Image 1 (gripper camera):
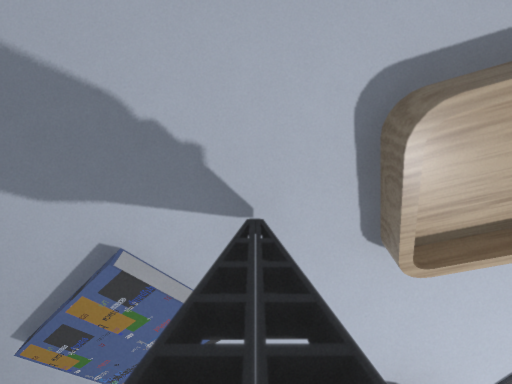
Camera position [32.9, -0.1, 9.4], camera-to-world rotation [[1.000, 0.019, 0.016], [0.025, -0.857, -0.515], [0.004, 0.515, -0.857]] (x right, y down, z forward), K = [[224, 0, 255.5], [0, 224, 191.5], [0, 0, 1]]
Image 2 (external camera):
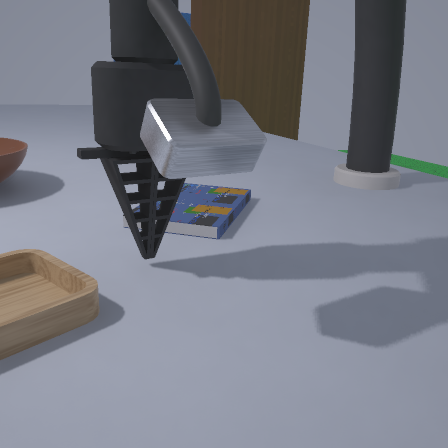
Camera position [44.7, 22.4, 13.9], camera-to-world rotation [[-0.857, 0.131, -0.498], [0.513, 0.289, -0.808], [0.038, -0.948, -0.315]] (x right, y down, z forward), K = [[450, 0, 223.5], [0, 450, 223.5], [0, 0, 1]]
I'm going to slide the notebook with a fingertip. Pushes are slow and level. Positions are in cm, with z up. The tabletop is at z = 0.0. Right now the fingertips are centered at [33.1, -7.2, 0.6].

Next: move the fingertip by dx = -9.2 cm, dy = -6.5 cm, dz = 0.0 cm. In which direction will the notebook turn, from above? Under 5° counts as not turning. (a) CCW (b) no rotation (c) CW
a
